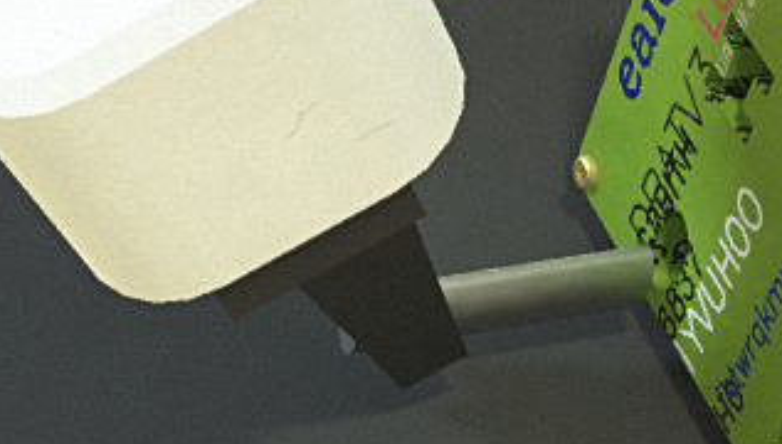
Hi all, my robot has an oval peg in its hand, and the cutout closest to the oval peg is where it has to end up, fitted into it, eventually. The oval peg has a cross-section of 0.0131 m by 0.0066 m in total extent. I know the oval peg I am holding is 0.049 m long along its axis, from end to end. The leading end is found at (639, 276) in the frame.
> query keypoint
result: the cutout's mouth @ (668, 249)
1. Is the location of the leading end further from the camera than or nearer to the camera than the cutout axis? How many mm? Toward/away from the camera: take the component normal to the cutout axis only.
4.2 mm further

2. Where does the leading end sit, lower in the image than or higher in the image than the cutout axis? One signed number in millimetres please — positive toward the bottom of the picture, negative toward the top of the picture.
3.3

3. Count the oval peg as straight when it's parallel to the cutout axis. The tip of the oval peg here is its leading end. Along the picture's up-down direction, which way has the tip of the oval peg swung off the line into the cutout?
Downward

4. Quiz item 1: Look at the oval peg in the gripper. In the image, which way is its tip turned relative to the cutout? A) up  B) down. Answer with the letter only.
B

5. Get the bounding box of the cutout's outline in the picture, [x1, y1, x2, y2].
[650, 212, 686, 287]

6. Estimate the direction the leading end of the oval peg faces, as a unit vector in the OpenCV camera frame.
[0.96, -0.15, 0.24]

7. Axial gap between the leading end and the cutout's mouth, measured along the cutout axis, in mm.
3.4 mm

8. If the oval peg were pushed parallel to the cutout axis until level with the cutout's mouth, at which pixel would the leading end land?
(659, 272)

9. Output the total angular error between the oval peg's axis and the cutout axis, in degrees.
1.7
